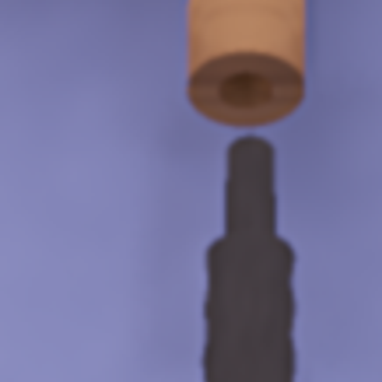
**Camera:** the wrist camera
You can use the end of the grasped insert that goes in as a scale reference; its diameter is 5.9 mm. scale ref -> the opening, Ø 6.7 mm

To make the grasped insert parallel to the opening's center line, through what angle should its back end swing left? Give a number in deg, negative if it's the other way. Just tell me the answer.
0
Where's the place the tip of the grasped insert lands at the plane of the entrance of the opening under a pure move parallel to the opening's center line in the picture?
(250, 97)
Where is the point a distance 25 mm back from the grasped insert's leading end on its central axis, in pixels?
(249, 334)
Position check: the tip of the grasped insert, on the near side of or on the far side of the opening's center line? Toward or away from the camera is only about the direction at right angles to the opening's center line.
far side
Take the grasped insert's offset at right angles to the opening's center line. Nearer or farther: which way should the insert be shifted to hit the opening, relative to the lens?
Nearer
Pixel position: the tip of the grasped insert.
(250, 152)
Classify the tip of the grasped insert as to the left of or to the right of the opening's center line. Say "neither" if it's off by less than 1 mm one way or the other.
neither
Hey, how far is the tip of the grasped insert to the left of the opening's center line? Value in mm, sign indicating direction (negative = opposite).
-0.6
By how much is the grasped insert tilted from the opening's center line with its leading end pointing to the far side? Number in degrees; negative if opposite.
+7
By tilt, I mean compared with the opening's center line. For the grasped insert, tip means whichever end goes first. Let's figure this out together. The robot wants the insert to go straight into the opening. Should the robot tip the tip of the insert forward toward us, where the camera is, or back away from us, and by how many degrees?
Forward toward us, 7 degrees.
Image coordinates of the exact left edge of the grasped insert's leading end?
(225, 152)
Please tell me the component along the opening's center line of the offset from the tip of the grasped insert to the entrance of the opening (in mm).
7.5 mm
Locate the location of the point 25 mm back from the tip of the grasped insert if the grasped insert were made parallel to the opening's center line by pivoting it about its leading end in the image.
(250, 348)
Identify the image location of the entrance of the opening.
(245, 91)
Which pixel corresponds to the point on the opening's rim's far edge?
(245, 109)
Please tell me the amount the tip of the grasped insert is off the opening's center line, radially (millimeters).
1.3 mm
